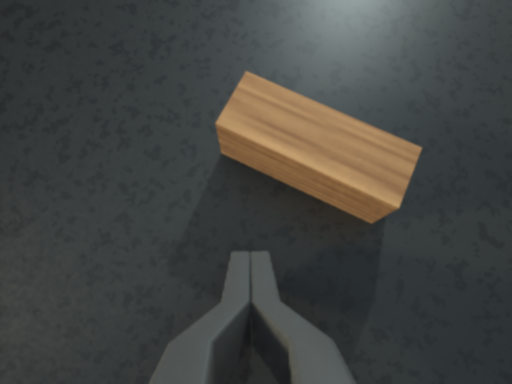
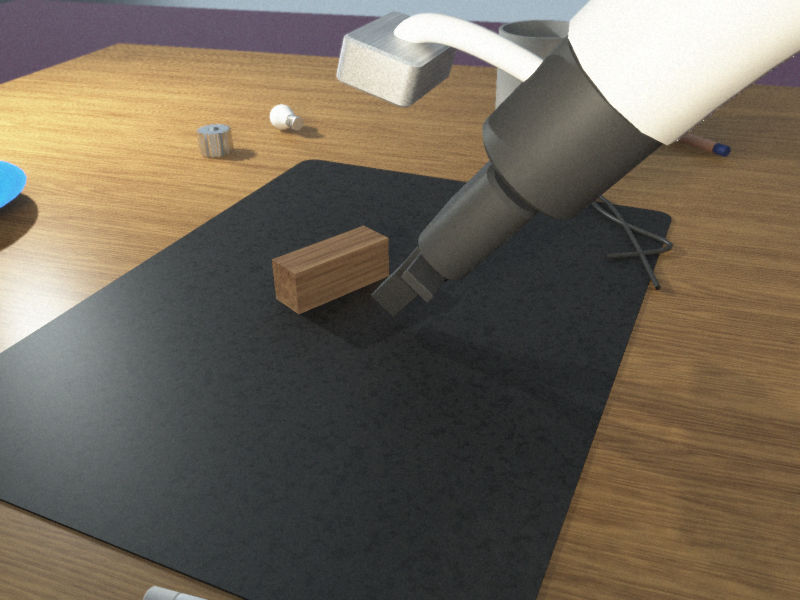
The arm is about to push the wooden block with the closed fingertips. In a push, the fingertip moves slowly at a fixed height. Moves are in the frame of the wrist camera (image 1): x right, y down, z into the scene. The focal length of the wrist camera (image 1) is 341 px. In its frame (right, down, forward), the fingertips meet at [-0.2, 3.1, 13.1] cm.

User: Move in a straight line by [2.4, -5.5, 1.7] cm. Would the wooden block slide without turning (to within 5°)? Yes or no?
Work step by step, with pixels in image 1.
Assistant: The push goes from [250, 272] to [306, 135].
In image 1, it goes mostly up.
The center of mass is at [311, 150].
The push's line passes left of the center of mass.
Pushing up, left of the center of mass, turns it clockwise.
Answer: No
